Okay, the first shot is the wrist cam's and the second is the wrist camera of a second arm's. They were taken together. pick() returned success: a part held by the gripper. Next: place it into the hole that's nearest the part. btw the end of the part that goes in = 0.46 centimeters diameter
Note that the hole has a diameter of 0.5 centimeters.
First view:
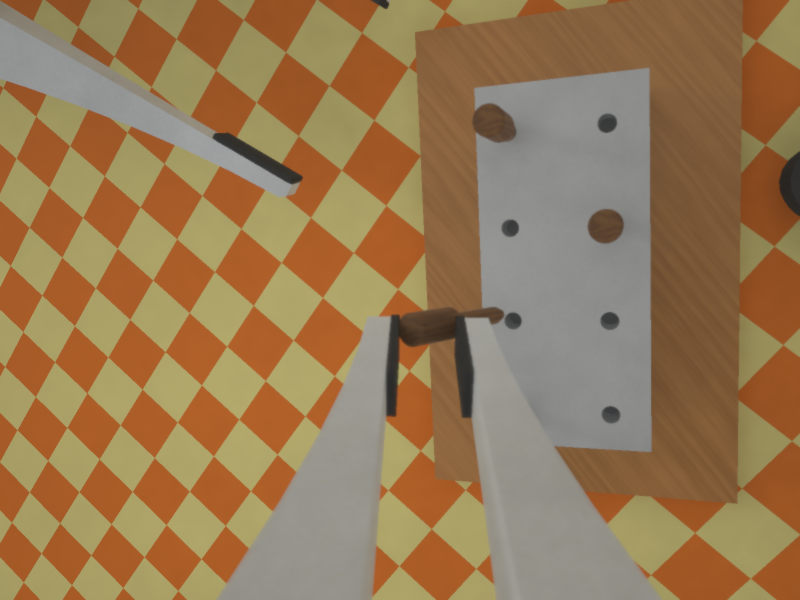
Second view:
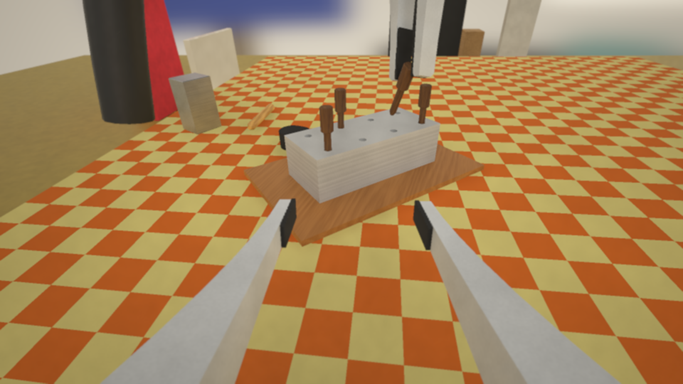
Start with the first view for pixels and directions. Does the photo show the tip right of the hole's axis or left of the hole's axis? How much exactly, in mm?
1.4 mm left

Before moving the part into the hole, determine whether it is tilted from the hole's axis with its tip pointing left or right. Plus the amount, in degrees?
24° right

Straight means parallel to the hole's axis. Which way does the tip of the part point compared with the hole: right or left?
Right

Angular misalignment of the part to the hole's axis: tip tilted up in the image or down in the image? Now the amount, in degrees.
1° down

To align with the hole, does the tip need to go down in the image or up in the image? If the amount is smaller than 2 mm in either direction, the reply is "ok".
Down

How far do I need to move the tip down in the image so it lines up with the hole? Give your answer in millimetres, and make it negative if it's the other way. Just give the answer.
+3.7
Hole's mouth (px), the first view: (513, 320)
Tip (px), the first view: (500, 314)
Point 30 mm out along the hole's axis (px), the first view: (492, 340)
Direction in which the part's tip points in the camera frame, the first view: [0.68, -0.08, 0.73]
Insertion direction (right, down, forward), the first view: [0.32, -0.13, 0.94]
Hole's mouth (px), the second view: (393, 130)
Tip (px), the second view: (391, 114)
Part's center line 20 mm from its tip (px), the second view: (401, 88)
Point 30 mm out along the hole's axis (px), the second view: (396, 86)
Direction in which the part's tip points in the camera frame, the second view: [-0.17, 0.58, 0.80]
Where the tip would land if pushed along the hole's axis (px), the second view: (390, 132)
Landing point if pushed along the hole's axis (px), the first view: (508, 307)
